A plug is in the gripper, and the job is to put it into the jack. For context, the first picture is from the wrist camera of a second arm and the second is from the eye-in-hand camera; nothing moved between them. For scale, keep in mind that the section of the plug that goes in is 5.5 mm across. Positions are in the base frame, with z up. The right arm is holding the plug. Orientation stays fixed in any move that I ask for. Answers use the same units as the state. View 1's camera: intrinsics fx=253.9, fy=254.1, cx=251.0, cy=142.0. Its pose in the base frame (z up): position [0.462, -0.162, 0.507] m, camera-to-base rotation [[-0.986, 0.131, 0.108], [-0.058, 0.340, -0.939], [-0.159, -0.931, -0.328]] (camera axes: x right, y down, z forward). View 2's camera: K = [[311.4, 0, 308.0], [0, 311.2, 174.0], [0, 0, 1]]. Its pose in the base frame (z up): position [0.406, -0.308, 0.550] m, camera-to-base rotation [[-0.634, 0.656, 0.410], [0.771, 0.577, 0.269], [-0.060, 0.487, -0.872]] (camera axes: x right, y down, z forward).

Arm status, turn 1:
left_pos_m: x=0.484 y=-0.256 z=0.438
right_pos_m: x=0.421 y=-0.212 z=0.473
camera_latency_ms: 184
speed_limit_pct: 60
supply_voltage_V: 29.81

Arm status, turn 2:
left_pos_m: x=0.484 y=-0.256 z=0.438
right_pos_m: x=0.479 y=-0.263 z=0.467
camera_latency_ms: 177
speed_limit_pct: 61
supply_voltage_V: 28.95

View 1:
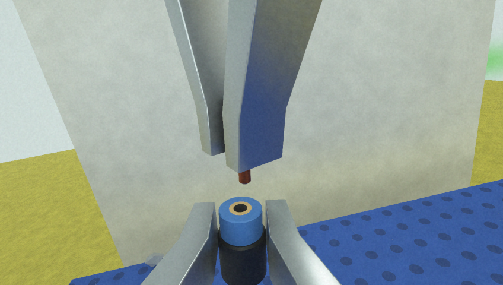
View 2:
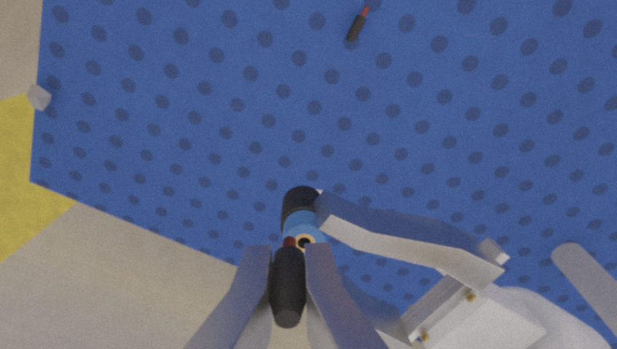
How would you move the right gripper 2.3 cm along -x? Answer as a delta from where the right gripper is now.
x=-0.023 y=0.000 z=0.000

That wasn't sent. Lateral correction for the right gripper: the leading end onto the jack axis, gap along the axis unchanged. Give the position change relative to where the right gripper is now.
x=0.002 y=0.009 z=0.000

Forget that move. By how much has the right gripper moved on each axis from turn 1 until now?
x=0.058 y=-0.051 z=-0.006
